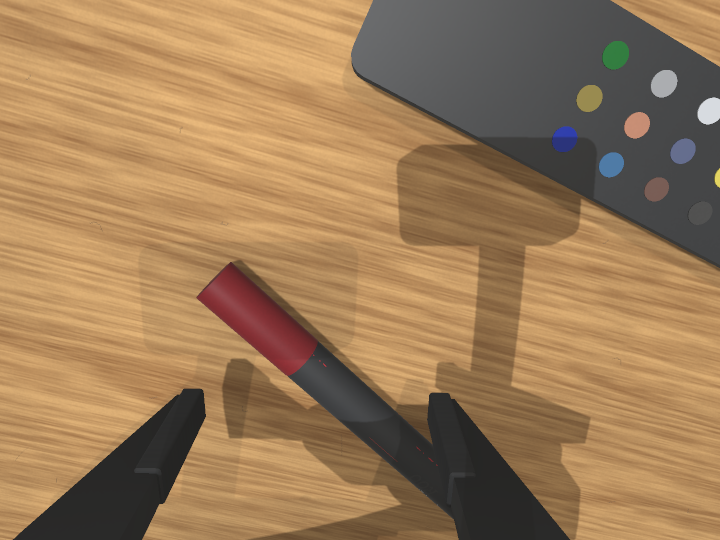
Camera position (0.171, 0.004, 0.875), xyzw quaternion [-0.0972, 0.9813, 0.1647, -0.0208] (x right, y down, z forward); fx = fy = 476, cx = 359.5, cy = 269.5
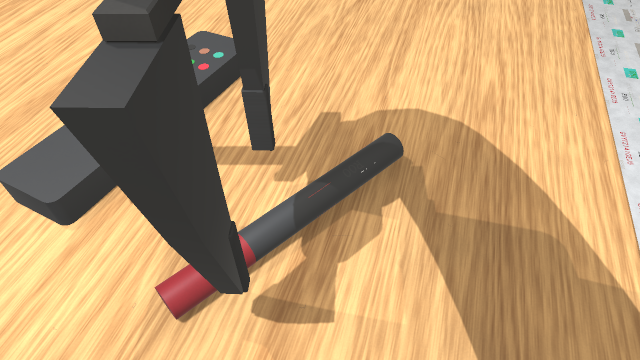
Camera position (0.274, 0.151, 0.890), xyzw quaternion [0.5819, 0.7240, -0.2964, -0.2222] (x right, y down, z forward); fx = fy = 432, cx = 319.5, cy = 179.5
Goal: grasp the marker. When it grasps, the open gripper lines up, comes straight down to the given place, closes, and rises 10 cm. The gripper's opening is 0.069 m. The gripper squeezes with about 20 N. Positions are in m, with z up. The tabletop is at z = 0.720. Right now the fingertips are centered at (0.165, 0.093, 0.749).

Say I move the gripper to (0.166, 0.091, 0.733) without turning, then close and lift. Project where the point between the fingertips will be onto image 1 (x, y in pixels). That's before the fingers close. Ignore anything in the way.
(318, 370)

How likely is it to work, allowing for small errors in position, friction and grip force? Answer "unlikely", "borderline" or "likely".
unlikely

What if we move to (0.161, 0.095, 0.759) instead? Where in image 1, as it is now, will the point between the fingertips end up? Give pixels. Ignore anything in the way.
(328, 433)

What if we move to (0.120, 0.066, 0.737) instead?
(472, 334)
